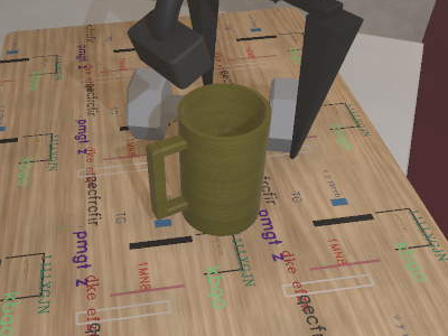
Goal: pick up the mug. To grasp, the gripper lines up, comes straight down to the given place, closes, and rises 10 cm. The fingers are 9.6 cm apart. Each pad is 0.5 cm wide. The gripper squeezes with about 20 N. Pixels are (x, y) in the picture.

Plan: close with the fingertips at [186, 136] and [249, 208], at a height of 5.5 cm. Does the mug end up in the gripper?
Yes.
